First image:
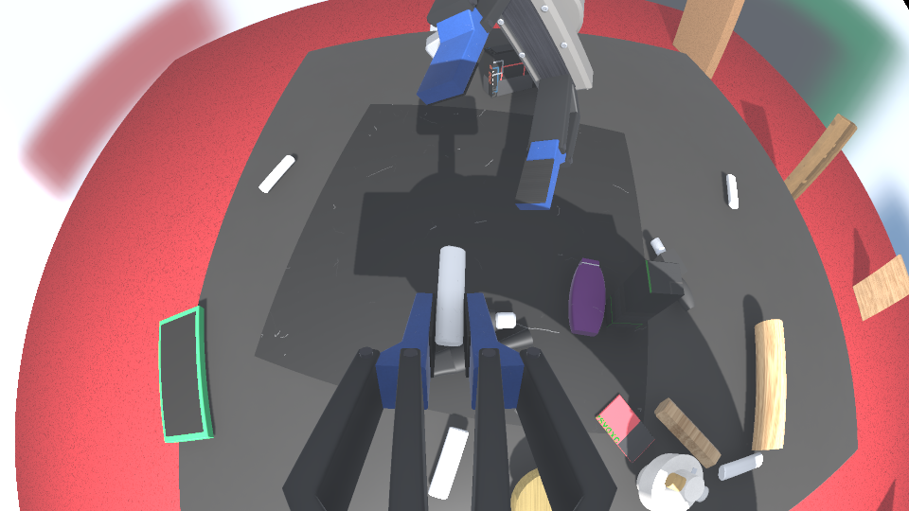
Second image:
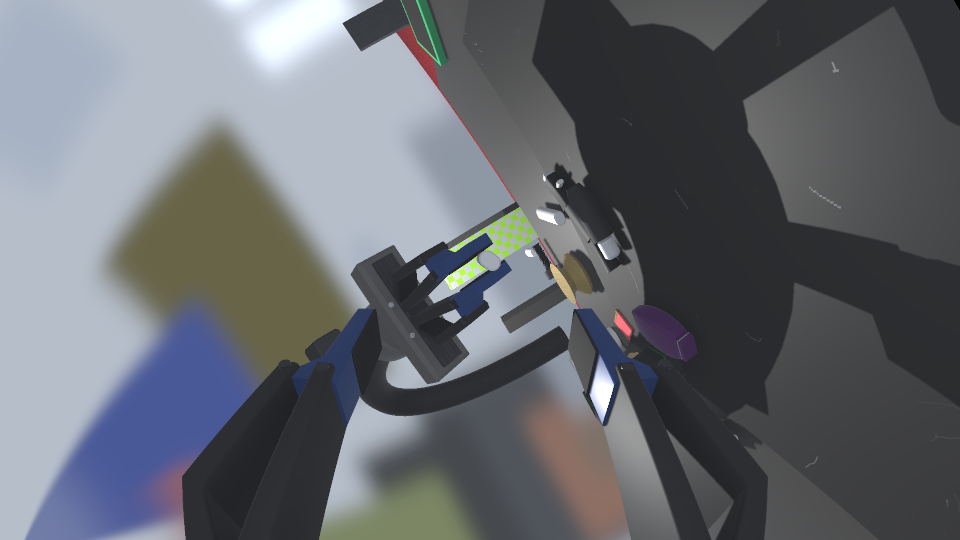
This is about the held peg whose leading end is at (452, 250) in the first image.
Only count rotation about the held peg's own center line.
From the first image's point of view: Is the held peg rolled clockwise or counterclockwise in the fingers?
Clockwise
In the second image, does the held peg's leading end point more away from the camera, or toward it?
Toward
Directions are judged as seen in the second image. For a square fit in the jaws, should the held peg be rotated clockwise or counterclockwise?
Clockwise
